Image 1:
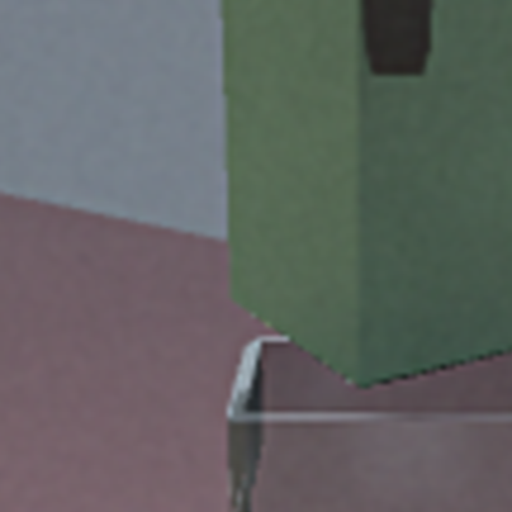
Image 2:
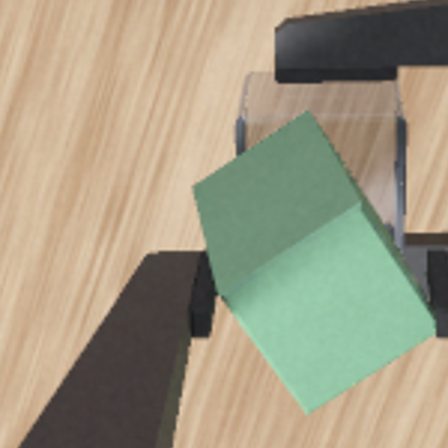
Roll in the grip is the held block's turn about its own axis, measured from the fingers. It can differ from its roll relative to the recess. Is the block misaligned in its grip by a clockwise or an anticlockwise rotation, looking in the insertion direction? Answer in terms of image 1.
Anticlockwise

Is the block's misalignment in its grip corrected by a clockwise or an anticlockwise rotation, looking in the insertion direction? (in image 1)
Clockwise

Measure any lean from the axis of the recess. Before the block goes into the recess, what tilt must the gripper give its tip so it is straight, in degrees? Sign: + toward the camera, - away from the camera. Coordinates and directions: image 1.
+10°

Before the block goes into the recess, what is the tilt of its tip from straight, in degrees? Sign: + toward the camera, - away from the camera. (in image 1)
-10°

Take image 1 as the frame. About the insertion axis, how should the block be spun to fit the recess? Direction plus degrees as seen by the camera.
CW 32°

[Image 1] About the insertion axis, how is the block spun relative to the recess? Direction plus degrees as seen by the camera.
CCW 32°

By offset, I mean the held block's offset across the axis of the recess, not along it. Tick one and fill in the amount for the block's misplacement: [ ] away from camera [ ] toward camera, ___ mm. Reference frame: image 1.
Away from camera, 5 mm
